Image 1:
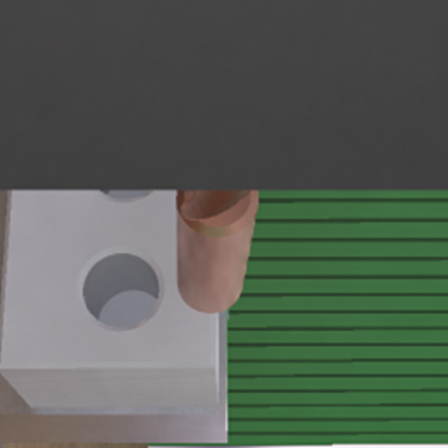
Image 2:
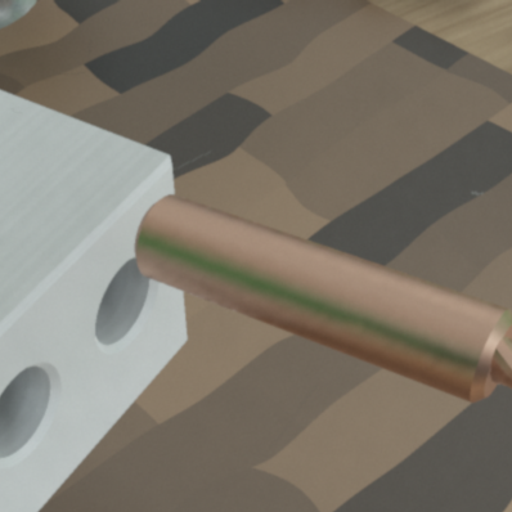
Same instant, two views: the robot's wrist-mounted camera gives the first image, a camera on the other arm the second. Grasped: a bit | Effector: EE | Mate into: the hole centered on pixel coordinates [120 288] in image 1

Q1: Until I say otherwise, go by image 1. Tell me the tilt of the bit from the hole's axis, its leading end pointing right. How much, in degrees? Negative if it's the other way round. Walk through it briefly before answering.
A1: Leading end at (209, 282)
30 mm back along its center line: (214, 231)
If it were straight, that would be at (205, 228)
The difference has a component of 8.2 px right
At about 6.74 px/mm, that's 8.2 / 6.74 = 1.2 mm
Its tail end leans asin(1.2 / 30) = 2° that way, so its leading end points left
=> -2

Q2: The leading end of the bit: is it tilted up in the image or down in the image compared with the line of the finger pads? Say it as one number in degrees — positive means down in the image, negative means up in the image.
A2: -1

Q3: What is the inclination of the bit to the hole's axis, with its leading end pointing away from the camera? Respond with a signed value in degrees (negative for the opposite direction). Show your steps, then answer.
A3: Leading end at (209, 282)
30 mm back along its center line: (214, 231)
If it were straight, that would be at (205, 228)
The difference has a component of 5.5 px closer to the camera
At about 6.42 px/mm, that's 5.5 / 6.42 = 0.9 mm
Its tail end leans asin(0.9 / 30) = 2° that way, so its leading end points farther from the camera
=> 2

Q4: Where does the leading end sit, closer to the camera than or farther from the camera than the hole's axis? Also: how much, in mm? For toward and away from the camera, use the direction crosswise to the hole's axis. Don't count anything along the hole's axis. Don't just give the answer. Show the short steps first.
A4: Image 1: leading end at (209, 282), hole at (120, 288)
Image 2: leading end at (154, 233), hole at (128, 304)
Let g be the gap along the axis, d the offset away from image 1's camera, and s the offset to the right in image 1
s ≈ 15.3 mm
In image 1 it looks -4.1 mm out along the axis: 0.28 g + 0.95 d - 0.12 s = -4.1
In image 2 it looks -0.7 mm out along the axis: 0.88 g - 0.18 d - 0.43 s = -0.7
Solving: g = 5.8 mm, d = -4.1 mm
=> closer, 4.1 mm
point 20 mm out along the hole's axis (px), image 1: (109, 255)
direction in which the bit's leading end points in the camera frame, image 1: [-0.05, 0.34, 0.94]
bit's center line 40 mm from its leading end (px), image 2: (440, 338)
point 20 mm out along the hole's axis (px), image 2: (246, 358)
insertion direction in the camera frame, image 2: [-0.82, -0.41, 0.40]
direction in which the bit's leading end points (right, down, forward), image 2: [-0.83, -0.36, 0.42]
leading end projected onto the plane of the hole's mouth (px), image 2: (118, 218)
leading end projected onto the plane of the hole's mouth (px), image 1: (210, 291)
